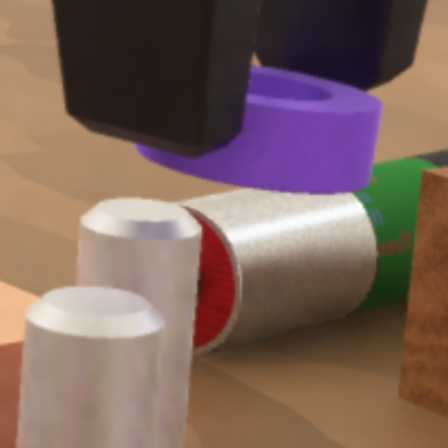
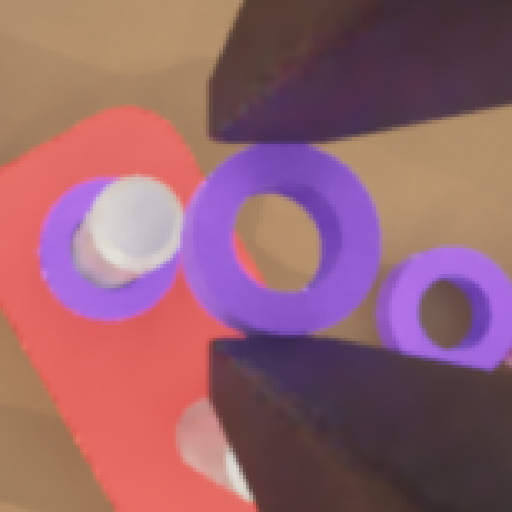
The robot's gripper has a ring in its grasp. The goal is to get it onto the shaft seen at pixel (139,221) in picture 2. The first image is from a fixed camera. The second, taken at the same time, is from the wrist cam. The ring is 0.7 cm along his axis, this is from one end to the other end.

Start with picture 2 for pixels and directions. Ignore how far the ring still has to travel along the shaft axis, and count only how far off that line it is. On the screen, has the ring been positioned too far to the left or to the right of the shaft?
It has been positioned too far to the right.

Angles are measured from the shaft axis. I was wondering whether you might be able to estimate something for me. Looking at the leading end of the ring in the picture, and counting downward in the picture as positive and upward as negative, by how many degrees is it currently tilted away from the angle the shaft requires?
+4°

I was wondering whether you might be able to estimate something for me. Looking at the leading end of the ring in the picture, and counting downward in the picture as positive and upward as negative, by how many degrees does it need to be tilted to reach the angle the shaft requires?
-4°

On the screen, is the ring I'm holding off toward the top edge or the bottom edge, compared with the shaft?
bottom

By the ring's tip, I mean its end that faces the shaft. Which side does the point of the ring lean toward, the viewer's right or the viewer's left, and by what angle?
The viewer's left, 2°
